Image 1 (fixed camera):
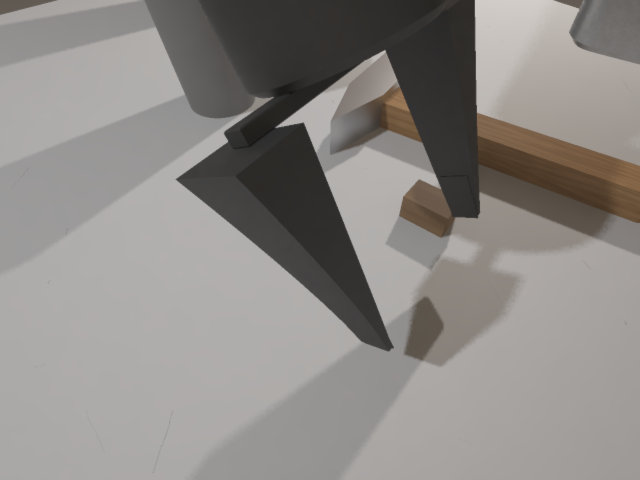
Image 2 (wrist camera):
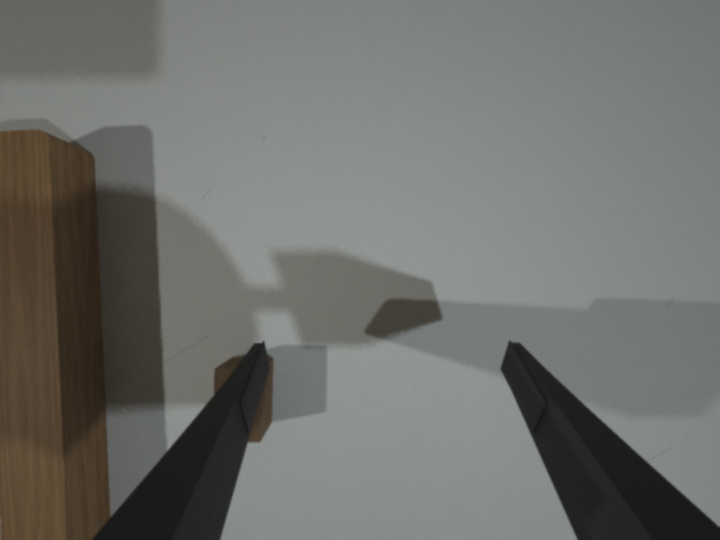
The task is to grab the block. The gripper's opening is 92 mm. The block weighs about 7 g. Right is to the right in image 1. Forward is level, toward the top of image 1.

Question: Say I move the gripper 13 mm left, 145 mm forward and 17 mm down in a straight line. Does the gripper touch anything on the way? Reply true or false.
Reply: true
